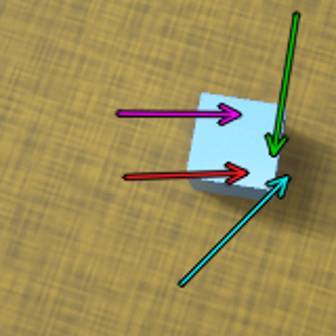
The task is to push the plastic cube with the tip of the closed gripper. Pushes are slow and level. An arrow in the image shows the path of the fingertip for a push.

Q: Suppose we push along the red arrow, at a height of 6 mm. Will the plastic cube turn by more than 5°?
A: Yes.
